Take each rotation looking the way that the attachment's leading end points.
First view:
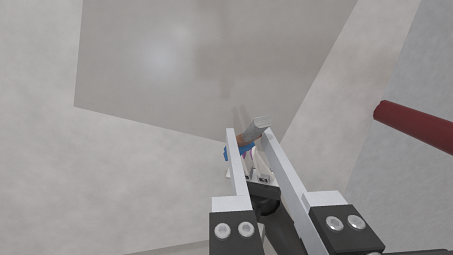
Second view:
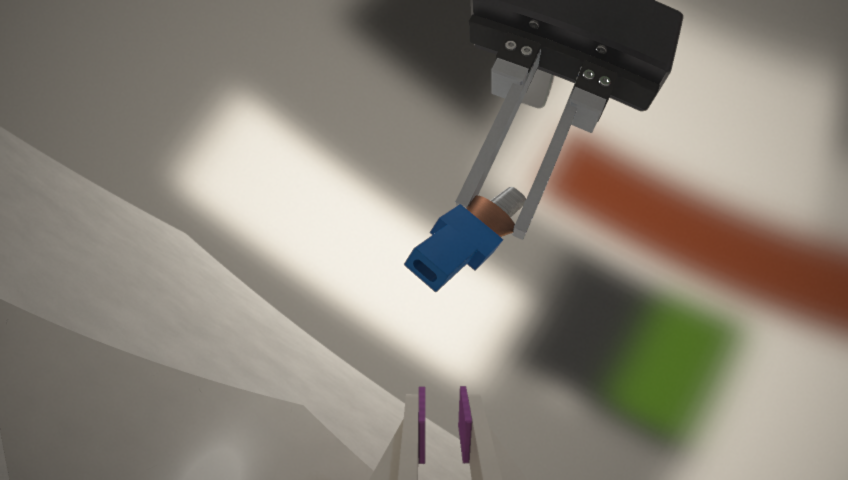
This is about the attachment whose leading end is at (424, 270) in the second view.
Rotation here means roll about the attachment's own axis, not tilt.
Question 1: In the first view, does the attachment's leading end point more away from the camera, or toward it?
away
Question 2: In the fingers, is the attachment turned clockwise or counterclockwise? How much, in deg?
counterclockwise, 13.9°
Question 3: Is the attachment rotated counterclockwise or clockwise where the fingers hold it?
counterclockwise
